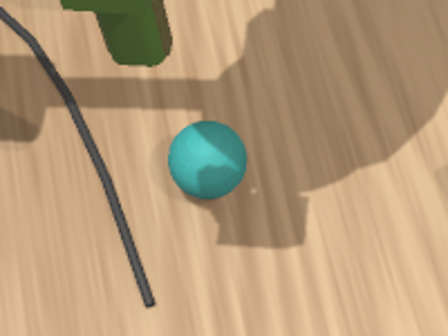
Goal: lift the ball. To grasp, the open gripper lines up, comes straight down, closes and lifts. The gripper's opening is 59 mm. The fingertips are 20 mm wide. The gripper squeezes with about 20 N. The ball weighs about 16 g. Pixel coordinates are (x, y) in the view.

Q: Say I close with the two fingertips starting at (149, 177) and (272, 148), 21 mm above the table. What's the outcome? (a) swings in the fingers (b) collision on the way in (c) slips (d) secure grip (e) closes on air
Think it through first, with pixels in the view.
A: Way in: clear.
The fingers overlap it by 16 mm from their tips.
Width at the pads: 35 mm
Once gripped, the pads press on it about 10° from head-on.
Weight: about 16 g
Center of mass: (207, 159), 3 mm horizontally from the middle of where it's gripped
The pads can hold that.
Answer: d
